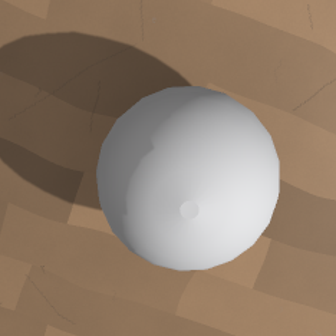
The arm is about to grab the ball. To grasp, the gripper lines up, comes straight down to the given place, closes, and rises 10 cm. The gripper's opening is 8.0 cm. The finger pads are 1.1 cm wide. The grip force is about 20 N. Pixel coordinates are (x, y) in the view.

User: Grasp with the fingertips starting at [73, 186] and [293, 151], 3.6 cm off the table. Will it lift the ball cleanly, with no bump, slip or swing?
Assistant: Yes
